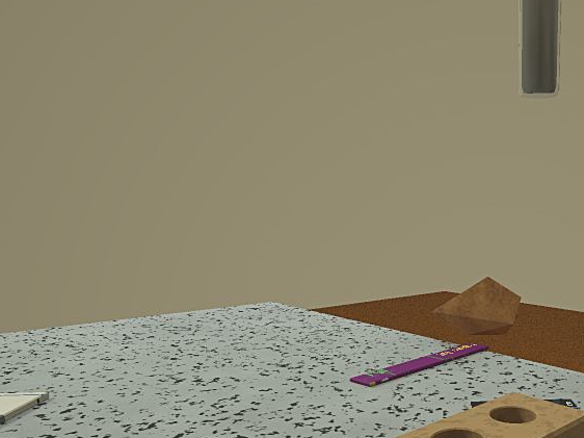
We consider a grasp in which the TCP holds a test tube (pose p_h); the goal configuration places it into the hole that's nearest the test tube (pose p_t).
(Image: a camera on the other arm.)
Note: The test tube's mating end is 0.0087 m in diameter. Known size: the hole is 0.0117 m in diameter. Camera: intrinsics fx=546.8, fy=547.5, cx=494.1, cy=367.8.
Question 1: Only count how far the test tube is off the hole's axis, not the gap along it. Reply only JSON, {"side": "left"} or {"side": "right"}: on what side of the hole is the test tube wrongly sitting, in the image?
{"side": "right"}

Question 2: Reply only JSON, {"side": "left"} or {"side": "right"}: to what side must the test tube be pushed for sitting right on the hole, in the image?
{"side": "left"}

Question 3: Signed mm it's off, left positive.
-3 mm

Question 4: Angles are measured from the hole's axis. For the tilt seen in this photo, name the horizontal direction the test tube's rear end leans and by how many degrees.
Left, 2°

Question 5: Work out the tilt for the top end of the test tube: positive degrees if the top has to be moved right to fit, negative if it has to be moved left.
+2°

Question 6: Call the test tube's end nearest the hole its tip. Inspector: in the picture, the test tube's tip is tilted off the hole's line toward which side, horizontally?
Right
